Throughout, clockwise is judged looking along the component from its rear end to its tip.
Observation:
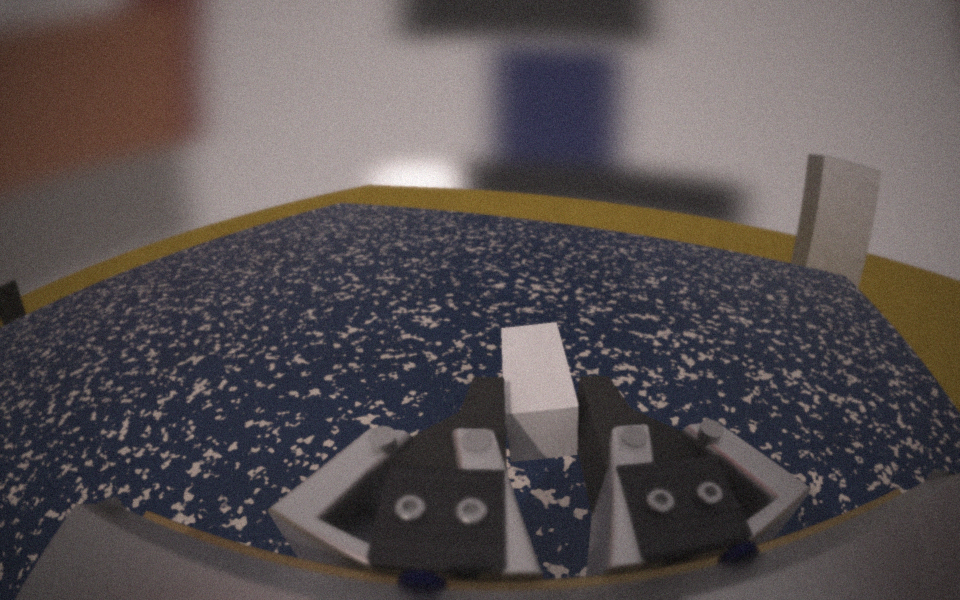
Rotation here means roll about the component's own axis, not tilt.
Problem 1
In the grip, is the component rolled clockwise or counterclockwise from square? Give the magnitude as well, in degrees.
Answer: counterclockwise, 7°
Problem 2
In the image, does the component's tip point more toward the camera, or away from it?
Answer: away
